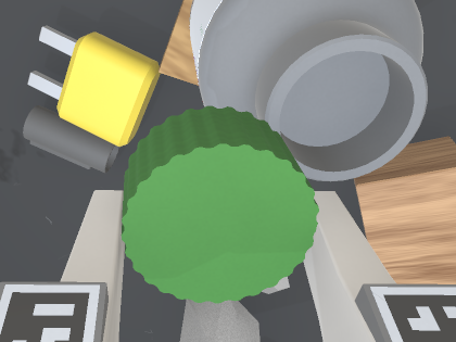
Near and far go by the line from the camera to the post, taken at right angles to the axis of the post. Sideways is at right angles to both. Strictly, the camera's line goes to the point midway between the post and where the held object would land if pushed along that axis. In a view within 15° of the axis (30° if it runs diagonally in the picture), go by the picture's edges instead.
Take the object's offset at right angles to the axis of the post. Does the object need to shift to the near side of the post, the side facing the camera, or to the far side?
near

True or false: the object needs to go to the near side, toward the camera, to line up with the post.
True

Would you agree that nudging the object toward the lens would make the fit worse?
No

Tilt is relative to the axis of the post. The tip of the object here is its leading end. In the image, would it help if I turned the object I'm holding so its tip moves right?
Yes

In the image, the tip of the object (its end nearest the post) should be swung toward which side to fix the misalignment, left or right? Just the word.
right

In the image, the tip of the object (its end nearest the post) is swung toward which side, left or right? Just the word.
left

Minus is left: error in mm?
-33.4 mm

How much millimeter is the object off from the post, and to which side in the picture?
33.4 mm to the left

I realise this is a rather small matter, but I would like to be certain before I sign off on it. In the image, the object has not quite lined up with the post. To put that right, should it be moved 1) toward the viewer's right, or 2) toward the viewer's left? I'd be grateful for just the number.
1
